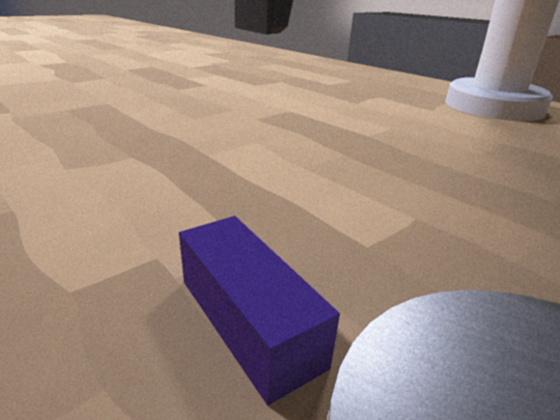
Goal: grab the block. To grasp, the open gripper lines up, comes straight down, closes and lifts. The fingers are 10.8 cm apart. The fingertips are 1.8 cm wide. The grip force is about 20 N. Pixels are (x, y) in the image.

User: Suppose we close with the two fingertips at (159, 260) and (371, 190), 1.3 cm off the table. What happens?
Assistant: It slips out as the fingers close.
